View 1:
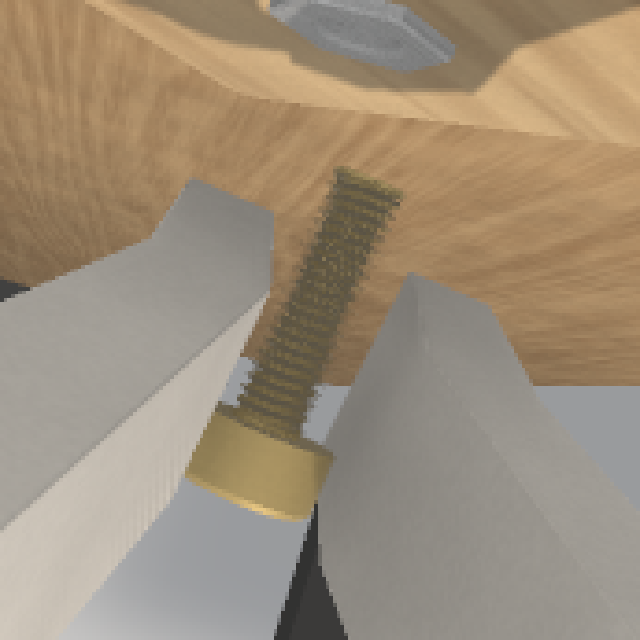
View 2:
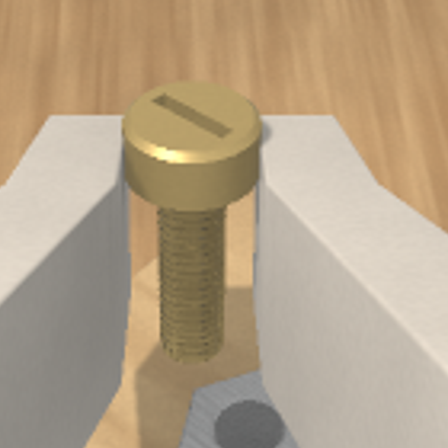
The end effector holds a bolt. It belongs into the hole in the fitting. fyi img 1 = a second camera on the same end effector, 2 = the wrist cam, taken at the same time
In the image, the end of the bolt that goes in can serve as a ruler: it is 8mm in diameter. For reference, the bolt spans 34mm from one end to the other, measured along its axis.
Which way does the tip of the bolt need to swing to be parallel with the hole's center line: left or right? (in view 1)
Left
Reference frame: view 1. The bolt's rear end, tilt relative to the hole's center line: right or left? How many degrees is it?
5° left
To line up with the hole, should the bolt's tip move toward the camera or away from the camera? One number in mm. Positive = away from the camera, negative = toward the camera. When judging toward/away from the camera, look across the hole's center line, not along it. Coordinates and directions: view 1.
-5.1
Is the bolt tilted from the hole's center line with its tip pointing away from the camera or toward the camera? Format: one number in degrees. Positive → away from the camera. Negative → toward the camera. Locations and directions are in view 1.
-6
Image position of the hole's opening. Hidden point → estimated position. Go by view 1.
(358, 37)
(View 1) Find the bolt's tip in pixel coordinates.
(371, 179)
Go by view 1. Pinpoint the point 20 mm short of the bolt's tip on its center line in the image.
(292, 363)
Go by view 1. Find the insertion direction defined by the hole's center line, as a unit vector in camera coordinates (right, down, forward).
[0.30, -0.94, 0.13]
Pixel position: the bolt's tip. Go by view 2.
(192, 342)
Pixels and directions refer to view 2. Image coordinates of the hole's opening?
(248, 426)
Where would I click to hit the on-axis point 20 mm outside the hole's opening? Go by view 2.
(239, 325)
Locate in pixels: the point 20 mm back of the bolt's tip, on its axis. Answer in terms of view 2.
(192, 216)
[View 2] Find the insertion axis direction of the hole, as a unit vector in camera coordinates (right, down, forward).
[0.08, 0.74, 0.67]
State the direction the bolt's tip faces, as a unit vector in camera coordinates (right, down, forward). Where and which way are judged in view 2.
[0.00, 0.82, 0.57]
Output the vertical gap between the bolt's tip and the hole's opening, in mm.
12.0
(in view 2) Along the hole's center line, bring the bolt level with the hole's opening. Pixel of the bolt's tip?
(199, 401)
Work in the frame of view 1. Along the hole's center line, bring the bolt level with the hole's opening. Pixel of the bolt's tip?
(406, 67)
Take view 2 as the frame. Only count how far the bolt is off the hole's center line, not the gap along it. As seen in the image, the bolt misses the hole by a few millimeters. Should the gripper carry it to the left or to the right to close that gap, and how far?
To the right, 5.9 mm
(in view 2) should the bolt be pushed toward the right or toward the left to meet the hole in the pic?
toward the right
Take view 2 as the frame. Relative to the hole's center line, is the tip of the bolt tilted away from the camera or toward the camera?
Toward
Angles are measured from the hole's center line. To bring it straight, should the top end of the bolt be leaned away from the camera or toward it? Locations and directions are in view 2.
Lean it 7 degrees toward the camera.
